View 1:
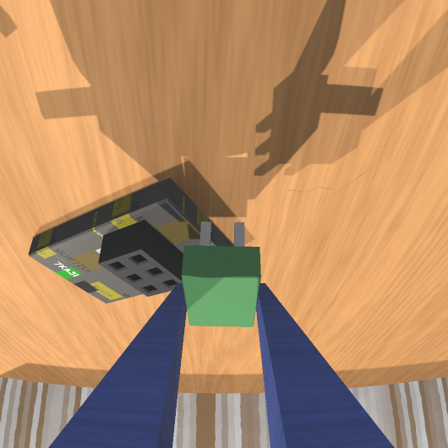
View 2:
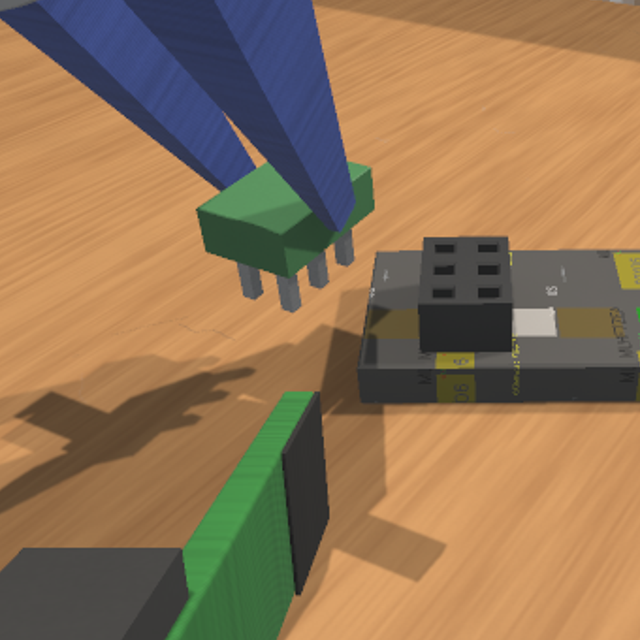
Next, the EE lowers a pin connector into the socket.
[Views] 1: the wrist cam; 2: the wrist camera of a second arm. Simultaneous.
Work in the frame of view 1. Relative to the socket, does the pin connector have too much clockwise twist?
Yes.
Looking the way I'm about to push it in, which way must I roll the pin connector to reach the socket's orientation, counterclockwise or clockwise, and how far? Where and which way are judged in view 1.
Counterclockwise, 28°.
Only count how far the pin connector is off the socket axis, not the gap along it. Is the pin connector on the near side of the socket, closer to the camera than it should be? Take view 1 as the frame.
Yes
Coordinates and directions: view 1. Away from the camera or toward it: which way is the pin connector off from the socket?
toward
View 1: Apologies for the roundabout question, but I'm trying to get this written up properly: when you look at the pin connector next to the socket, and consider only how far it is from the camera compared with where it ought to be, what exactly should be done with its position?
Move it farther from the camera
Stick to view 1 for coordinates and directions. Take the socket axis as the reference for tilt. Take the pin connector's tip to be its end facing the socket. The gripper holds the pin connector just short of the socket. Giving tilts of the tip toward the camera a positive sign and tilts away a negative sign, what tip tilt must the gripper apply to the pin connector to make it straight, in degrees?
+3°
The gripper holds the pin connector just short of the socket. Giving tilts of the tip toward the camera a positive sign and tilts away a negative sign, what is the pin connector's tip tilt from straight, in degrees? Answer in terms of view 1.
-3°
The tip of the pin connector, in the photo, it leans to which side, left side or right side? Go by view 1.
right
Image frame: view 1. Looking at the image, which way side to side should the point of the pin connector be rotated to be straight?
Left
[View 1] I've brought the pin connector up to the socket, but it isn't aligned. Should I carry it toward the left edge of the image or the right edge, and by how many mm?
The left edge, 32 mm
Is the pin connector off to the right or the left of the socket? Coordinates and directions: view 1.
It's off to the right.
